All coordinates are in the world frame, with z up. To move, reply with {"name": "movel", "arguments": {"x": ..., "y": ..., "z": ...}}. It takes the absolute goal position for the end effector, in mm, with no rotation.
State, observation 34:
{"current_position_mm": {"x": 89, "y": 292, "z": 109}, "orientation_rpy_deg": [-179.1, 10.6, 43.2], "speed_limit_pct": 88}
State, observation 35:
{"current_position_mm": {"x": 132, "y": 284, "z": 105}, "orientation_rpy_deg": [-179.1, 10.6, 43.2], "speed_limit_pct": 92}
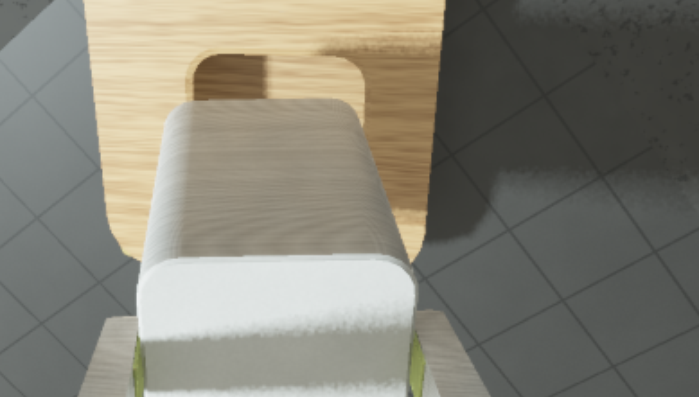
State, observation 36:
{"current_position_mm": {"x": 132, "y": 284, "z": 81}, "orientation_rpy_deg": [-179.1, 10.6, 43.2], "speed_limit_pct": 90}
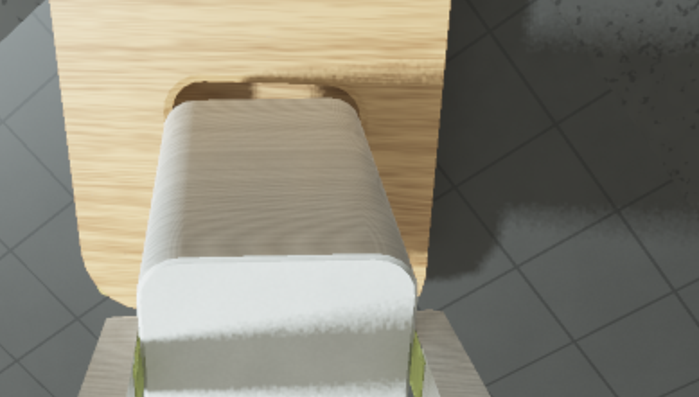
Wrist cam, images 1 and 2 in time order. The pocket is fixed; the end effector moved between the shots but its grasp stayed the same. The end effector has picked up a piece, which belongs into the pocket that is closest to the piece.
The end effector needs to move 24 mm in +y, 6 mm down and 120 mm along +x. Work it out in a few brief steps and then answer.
Now at {"x": 132, "y": 284, "z": 81}
Move by {"x": 120, "y": 24, "z": -6}
x: 132 + 120 = 252
y: 284 + 24 = 308
z: 81 - 6 = 75
Final answer: {"name": "movel", "arguments": {"x": 252, "y": 308, "z": 75}}
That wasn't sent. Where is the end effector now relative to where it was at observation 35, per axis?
{"x": 0, "y": 0, "z": -24}
